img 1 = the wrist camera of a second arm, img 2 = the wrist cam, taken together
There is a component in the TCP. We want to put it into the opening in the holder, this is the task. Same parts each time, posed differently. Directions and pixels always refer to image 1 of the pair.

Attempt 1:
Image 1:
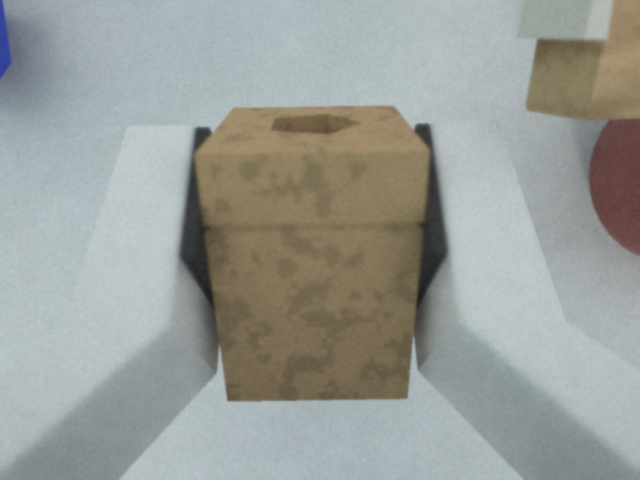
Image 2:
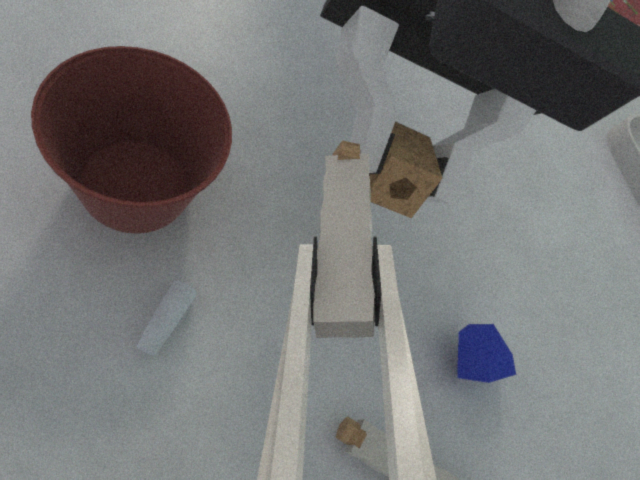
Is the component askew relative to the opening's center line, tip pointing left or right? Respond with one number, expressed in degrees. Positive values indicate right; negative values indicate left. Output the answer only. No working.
-1
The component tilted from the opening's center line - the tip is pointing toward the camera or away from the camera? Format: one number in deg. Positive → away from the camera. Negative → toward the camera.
-2
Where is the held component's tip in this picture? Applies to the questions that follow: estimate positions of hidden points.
[581, 111]

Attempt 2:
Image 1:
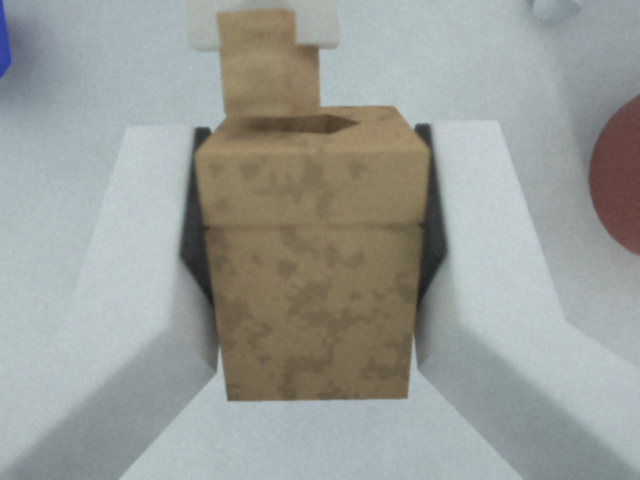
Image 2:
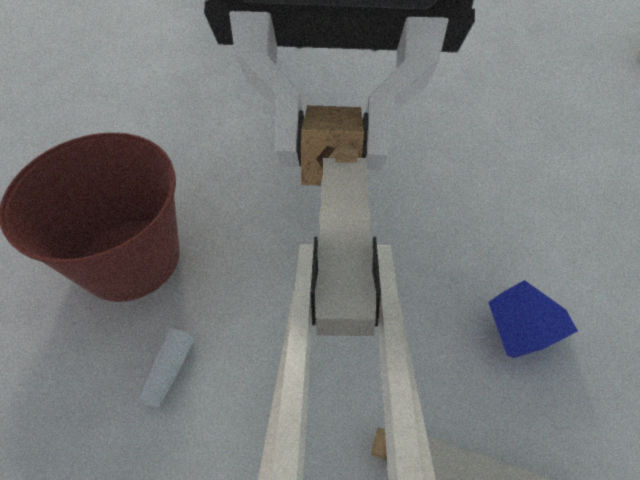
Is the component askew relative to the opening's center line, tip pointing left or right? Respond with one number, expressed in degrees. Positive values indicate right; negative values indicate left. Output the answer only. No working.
0
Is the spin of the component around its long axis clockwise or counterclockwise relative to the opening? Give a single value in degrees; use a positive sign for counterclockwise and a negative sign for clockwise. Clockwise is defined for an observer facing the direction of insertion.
3
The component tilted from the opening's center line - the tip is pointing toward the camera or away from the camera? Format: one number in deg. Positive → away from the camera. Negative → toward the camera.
-9
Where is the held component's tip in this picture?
[269, 114]

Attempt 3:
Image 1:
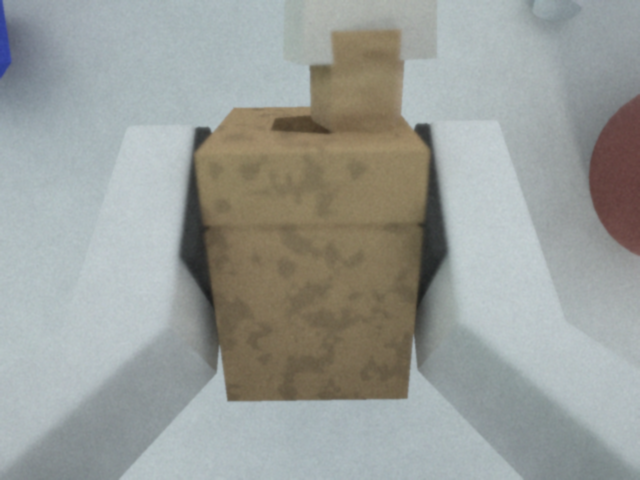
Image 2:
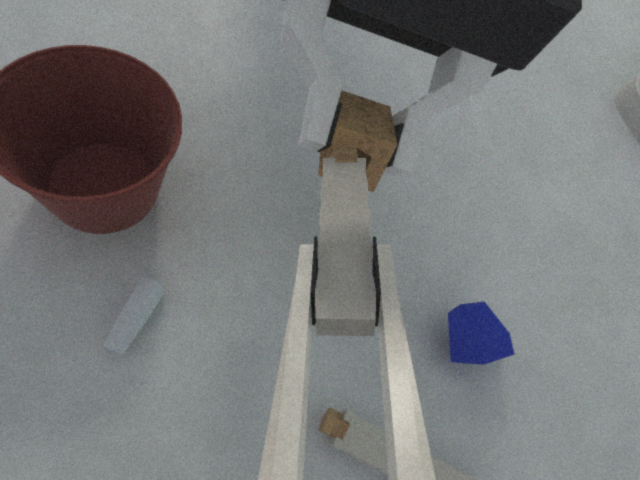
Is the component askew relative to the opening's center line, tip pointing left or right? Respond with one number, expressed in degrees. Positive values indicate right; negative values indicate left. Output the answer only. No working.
0
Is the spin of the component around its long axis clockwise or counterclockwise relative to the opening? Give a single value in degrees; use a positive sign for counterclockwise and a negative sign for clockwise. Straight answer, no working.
20
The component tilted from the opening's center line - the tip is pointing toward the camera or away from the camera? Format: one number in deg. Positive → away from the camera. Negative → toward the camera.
0
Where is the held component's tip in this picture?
[357, 122]

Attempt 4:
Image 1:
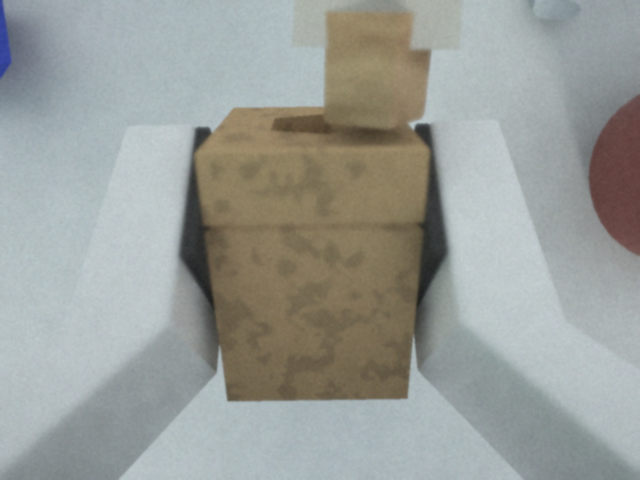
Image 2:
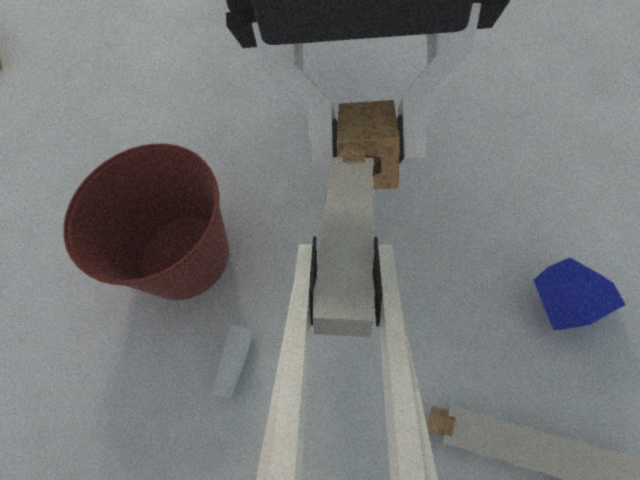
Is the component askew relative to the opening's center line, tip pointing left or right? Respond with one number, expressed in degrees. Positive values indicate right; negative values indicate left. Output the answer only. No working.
-2
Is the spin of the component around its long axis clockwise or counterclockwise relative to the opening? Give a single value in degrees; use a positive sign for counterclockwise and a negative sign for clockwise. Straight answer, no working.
-4
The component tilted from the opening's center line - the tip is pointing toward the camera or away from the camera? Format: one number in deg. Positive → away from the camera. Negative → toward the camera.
0
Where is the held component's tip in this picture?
[369, 117]

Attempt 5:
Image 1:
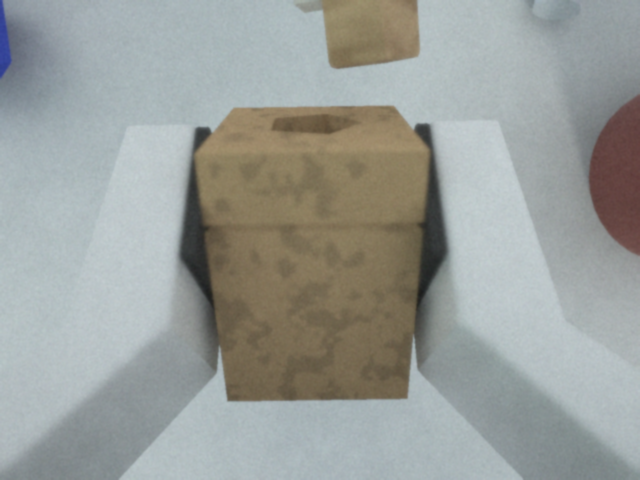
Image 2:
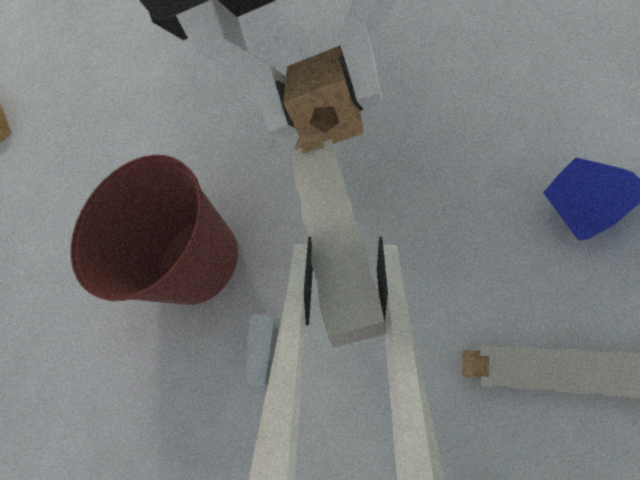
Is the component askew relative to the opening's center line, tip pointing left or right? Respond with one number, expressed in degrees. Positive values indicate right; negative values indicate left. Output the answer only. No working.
7
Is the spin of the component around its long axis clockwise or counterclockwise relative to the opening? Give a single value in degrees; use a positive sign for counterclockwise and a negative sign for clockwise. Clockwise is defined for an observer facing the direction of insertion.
-8
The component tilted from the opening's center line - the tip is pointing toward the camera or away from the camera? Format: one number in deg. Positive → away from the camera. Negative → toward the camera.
-8
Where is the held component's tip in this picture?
[371, 63]
